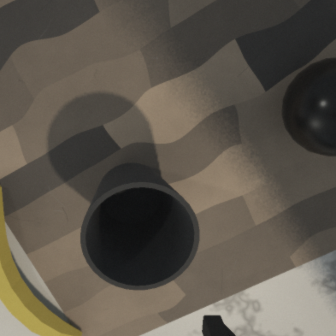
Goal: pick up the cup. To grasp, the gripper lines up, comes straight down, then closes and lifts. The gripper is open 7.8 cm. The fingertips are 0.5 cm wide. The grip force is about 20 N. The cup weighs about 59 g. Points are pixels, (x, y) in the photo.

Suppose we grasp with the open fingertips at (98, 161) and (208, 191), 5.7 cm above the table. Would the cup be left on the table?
Yes.
